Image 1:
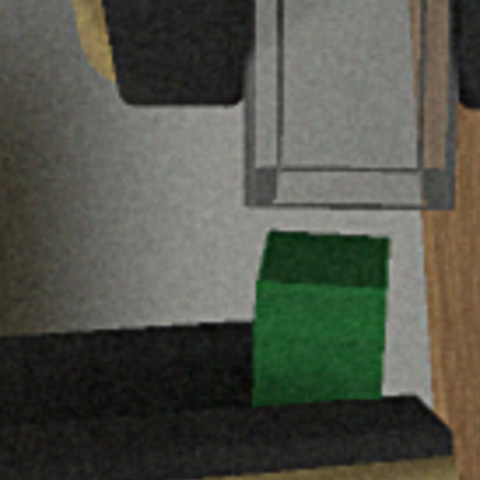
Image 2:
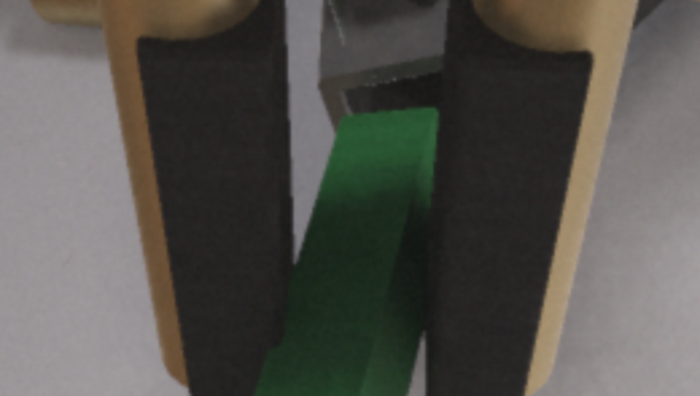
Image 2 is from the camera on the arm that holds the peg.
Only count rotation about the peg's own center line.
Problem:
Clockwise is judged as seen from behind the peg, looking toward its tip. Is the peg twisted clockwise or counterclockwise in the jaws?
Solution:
counterclockwise

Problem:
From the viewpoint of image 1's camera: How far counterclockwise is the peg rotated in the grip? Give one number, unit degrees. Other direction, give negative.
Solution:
-19

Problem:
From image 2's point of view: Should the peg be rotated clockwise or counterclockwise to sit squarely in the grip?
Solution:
clockwise
